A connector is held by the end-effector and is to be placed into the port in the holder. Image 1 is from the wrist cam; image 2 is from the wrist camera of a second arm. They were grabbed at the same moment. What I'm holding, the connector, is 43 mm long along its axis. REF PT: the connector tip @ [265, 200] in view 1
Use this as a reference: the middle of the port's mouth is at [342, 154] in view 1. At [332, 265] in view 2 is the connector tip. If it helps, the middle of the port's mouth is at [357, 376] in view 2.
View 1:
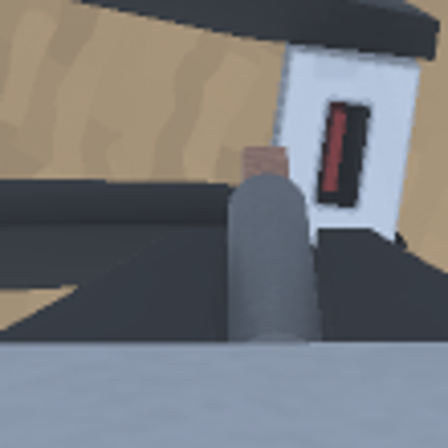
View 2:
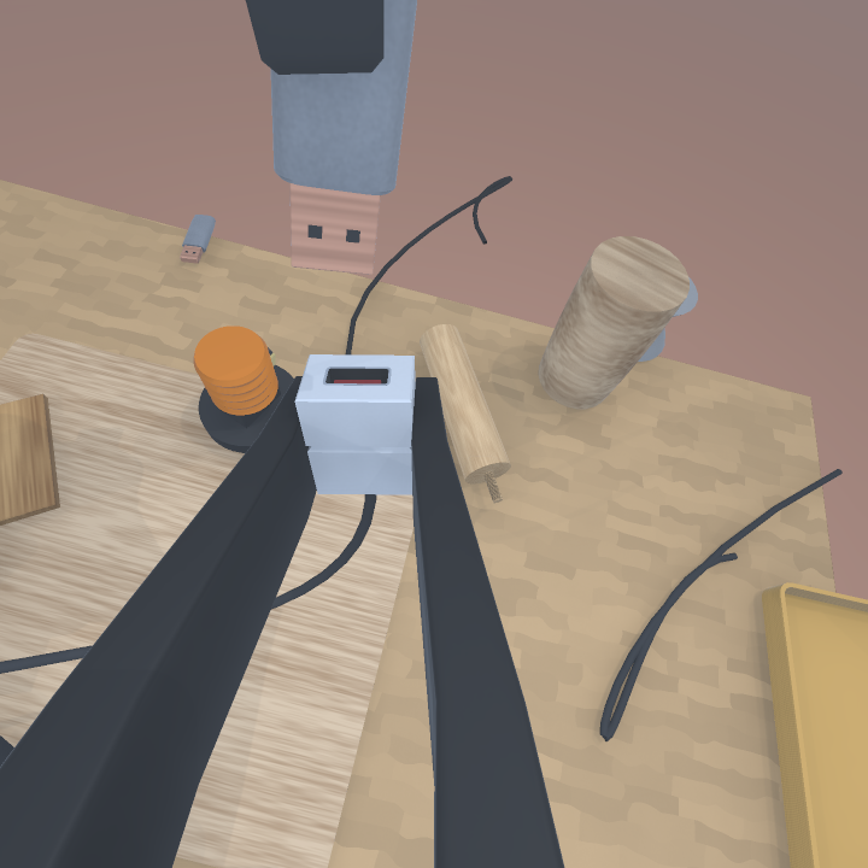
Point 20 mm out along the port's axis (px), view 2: [346, 287]
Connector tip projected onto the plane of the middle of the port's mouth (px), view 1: [265, 145]
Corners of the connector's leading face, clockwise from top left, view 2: [292, 254], [371, 262], [372, 275], [291, 267]
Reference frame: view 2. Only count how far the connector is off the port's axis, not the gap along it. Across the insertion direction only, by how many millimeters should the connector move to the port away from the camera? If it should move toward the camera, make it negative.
+9.0 mm
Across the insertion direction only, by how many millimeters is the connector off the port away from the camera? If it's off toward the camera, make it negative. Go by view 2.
-9.0 mm
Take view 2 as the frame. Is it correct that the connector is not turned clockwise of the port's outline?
Yes
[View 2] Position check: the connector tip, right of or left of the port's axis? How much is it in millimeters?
Left, 1.7 mm
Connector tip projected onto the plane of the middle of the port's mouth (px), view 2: [352, 405]
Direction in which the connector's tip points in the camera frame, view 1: [0.00, -0.28, 0.96]
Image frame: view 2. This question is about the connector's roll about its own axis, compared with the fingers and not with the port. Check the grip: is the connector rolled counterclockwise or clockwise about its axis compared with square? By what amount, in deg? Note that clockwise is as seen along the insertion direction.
0°
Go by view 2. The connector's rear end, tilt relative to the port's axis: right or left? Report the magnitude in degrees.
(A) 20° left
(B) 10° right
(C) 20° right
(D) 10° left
B
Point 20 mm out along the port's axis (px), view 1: [350, 192]
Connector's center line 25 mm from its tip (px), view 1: [271, 313]
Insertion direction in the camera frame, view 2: [-0.01, 0.71, 0.71]
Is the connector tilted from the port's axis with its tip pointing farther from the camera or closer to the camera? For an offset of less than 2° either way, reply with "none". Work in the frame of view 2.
none
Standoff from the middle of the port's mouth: 28.6 mm
